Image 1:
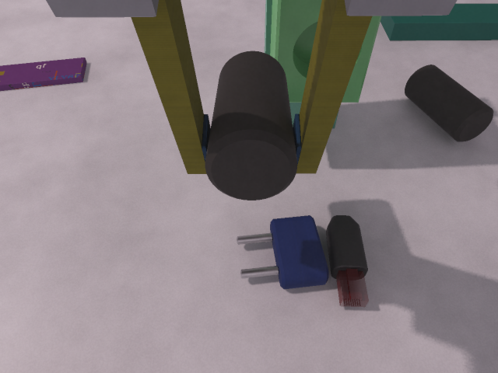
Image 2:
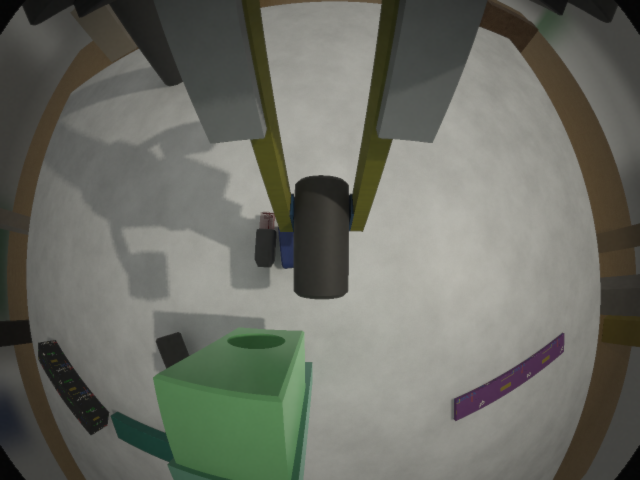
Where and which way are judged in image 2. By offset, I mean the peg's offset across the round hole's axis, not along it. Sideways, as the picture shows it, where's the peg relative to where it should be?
Too far right
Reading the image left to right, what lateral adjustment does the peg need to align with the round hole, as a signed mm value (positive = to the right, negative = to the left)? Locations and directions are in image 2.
-33 mm
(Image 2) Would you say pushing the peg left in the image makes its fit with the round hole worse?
No
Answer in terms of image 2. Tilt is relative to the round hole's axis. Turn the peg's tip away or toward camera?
toward
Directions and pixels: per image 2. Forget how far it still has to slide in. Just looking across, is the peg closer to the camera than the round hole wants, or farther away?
closer
